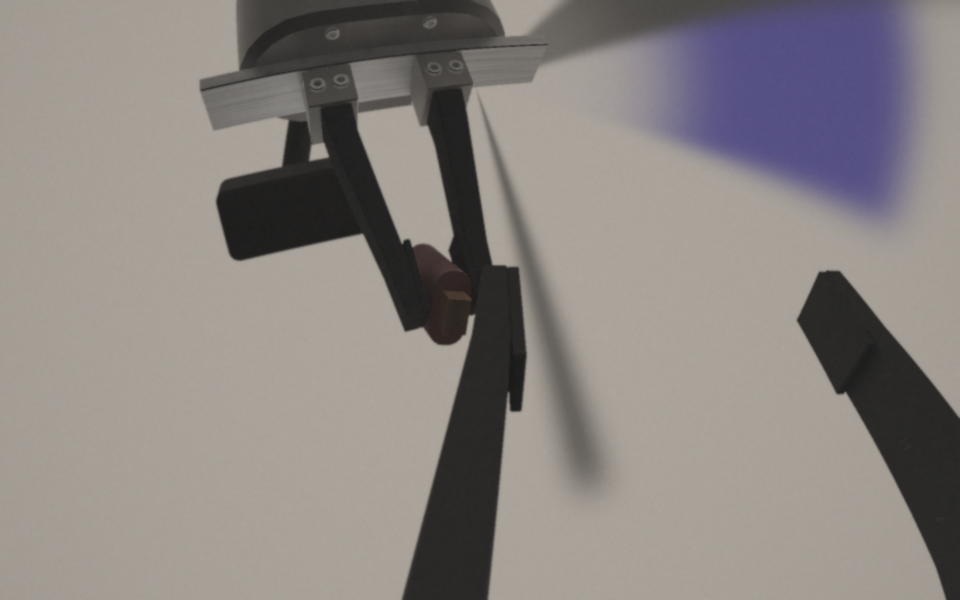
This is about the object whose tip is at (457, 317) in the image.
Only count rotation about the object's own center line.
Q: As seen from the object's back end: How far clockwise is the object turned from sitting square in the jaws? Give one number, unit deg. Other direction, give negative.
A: -16
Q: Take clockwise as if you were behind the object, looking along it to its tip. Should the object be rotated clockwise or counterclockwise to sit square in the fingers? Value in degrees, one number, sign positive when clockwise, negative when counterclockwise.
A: 16
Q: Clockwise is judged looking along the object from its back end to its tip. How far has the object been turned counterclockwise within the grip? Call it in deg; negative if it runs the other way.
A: 16
